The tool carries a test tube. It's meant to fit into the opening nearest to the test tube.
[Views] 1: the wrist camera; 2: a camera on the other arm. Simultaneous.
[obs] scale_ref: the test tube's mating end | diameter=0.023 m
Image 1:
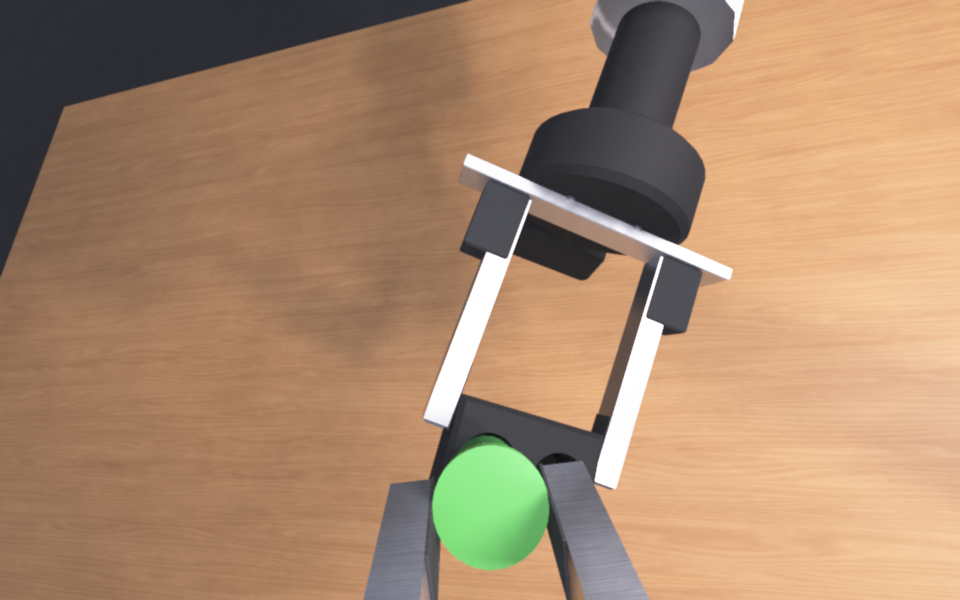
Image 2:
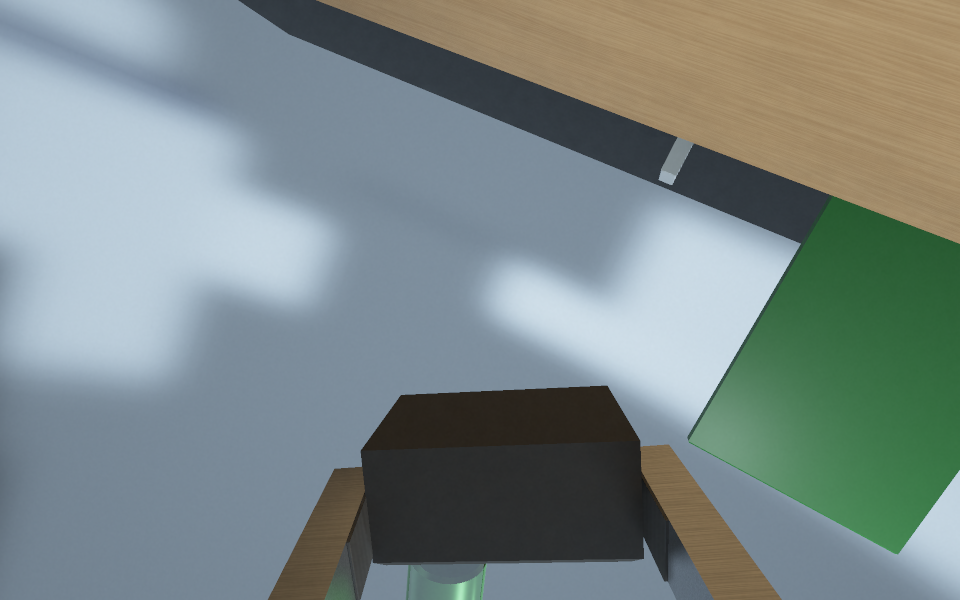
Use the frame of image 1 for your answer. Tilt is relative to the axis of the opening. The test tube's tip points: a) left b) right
b
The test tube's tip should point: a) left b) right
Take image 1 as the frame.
a
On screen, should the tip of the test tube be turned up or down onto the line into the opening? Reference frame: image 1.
down
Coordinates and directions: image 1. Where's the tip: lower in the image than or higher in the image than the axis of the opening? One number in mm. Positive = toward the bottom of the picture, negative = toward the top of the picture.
0.3
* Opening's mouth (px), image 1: (487, 463)
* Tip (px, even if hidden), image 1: (485, 467)
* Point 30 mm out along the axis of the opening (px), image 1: (507, 471)
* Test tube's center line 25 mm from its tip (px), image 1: (486, 478)
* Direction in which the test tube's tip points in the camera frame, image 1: [-0.01, 0.20, 0.98]
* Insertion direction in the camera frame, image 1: [-0.20, 0.24, 0.95]
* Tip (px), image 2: (448, 549)
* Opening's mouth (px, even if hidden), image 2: (456, 513)
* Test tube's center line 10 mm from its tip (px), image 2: (446, 578)
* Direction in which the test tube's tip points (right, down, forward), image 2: [0.10, -0.97, -0.23]
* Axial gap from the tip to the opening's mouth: 11.9 mm
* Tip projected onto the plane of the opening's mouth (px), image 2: (445, 511)
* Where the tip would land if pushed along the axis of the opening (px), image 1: (478, 464)
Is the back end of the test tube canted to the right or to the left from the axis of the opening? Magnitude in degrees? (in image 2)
8.9° left
